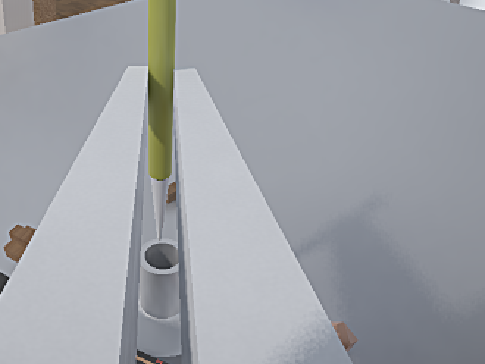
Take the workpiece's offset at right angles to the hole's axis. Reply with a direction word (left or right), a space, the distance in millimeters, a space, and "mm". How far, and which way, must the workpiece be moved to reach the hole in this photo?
right 1.3 mm
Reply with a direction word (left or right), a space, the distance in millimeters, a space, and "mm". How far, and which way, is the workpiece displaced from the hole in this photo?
left 1.3 mm
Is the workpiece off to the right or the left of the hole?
It's off to the left.
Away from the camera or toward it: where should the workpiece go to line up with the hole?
Toward it
